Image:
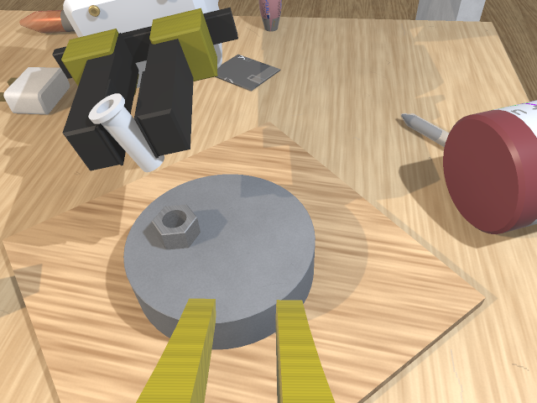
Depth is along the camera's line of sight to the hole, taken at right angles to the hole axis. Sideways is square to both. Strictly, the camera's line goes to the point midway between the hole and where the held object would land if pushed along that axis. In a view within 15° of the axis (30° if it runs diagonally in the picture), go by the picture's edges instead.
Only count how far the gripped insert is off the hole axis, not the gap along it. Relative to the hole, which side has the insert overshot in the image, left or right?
Left
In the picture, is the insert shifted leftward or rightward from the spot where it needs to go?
It's shifted leftward.
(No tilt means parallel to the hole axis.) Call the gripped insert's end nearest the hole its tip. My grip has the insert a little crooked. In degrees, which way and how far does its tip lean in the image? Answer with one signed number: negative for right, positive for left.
-21°
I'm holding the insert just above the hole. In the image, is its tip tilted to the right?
Yes
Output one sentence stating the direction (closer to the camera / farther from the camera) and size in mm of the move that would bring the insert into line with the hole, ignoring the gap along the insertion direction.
Move it 1.5 mm closer to the camera.
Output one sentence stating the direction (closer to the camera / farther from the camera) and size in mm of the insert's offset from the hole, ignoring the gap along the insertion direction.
The insert is 1.5 mm farther from the camera.
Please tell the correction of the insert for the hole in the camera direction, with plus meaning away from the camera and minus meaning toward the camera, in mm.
-1.5 mm
